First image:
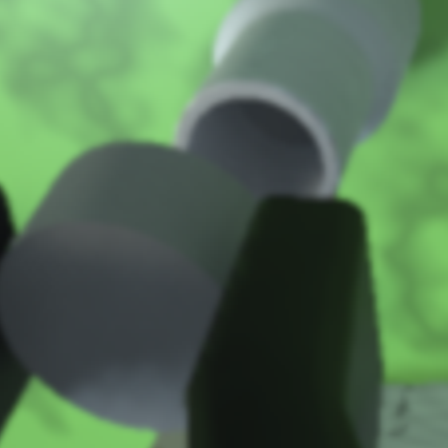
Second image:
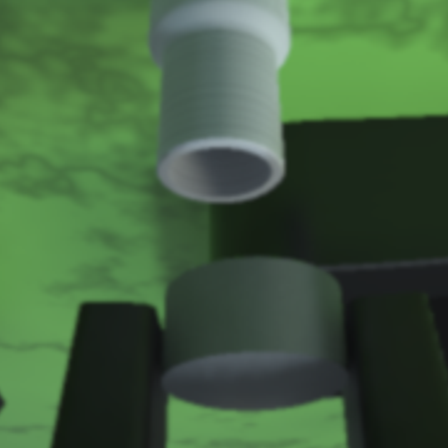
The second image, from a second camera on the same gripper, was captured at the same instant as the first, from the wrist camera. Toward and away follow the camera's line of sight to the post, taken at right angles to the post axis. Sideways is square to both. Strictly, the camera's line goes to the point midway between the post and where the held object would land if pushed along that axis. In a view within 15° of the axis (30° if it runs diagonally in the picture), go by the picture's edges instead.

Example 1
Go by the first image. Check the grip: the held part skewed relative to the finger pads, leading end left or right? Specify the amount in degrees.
0.0°
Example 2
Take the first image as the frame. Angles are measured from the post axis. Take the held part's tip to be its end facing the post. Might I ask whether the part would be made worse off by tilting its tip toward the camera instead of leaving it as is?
Yes
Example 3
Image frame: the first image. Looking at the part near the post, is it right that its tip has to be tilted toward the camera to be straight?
No
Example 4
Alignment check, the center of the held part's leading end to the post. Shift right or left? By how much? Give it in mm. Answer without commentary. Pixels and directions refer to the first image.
right, 3.9 mm
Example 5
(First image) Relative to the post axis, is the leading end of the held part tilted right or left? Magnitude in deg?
left, 3.0°
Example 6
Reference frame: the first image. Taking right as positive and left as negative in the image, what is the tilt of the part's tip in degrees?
-3.0°
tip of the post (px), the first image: [254, 161]
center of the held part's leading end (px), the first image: [161, 244]
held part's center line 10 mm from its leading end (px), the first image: [129, 312]
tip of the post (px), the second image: [220, 173]
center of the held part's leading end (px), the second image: [252, 296]
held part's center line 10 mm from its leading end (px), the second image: [254, 364]
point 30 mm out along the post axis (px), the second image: [222, 374]
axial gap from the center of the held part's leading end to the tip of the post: 18.9 mm
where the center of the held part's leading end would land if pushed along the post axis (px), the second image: [248, 175]
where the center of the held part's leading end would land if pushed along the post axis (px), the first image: [217, 152]
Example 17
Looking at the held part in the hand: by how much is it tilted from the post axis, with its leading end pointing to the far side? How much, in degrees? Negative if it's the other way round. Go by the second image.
+5.0
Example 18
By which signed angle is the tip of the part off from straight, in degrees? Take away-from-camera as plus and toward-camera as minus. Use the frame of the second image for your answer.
+5.0°
